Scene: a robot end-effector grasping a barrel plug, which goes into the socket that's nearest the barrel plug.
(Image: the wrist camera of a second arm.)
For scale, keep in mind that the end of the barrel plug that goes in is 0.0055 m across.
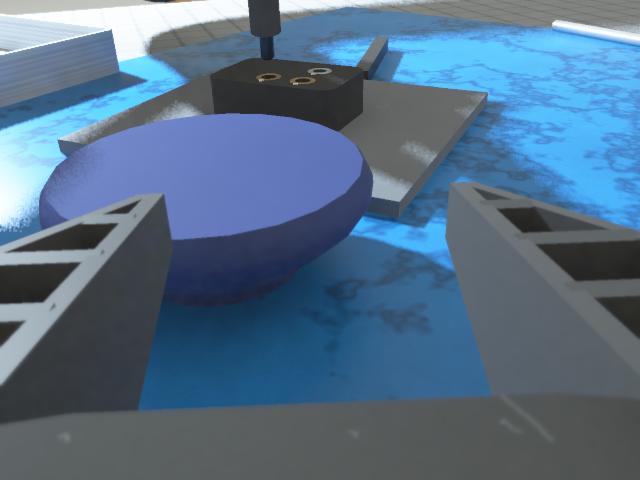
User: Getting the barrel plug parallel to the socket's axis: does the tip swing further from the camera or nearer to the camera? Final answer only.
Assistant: Nearer
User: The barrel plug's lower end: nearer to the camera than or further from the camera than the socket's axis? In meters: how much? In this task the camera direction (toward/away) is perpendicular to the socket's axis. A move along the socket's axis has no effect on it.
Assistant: 0.0010 m further
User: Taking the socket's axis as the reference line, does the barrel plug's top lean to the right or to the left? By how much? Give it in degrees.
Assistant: 1° left
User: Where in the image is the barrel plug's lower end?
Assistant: [268, 58]
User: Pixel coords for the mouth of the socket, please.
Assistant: [268, 76]
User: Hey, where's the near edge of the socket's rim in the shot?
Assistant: [268, 78]
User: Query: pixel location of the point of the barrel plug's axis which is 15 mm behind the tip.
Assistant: [265, 21]
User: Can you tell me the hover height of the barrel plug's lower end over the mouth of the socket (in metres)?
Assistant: 0.0072
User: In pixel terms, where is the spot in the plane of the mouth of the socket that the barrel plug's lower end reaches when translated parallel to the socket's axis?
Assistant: [269, 76]
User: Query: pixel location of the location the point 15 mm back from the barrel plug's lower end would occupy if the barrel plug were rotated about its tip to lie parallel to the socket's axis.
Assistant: [265, 19]
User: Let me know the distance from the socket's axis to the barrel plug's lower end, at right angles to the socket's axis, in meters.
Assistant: 0.0010
